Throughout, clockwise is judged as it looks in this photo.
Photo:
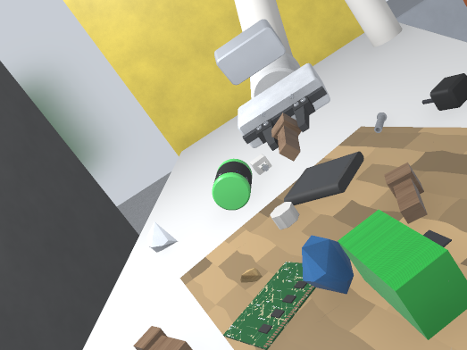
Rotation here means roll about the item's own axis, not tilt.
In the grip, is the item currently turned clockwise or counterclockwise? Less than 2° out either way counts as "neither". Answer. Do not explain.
counterclockwise
